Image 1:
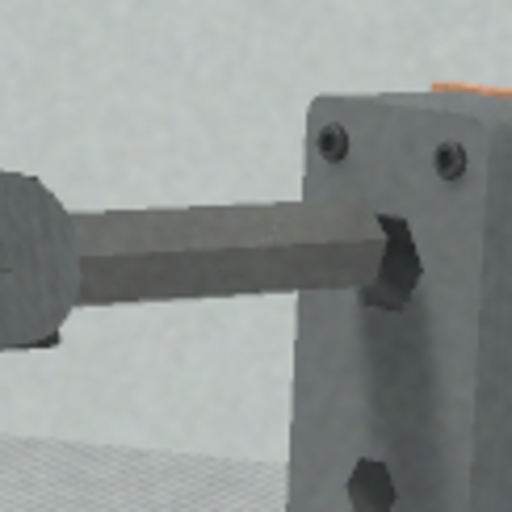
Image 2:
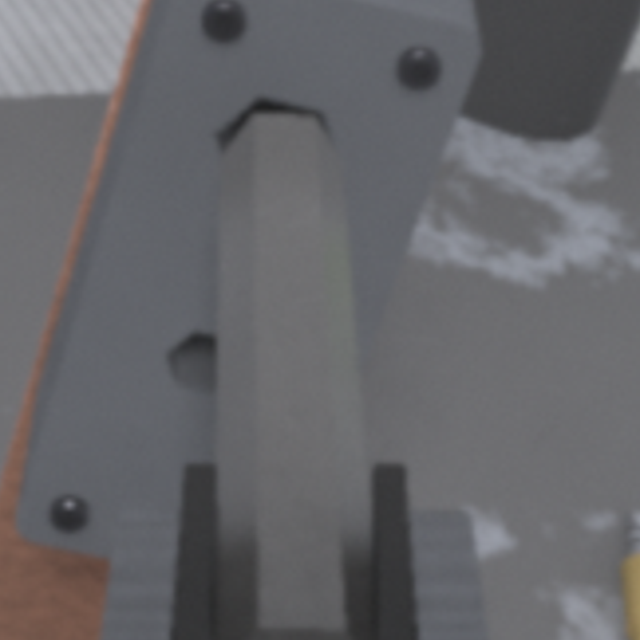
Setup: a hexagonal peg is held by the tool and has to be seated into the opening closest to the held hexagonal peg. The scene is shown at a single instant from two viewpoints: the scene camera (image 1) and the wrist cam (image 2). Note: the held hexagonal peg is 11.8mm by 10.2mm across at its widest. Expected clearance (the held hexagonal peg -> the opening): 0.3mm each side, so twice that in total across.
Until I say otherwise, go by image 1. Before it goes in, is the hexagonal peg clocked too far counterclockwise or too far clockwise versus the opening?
counterclockwise

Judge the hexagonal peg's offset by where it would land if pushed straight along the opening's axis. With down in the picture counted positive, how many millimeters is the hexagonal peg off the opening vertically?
-3 mm

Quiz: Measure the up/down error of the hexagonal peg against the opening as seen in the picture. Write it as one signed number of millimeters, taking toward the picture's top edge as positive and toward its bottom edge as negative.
+3 mm
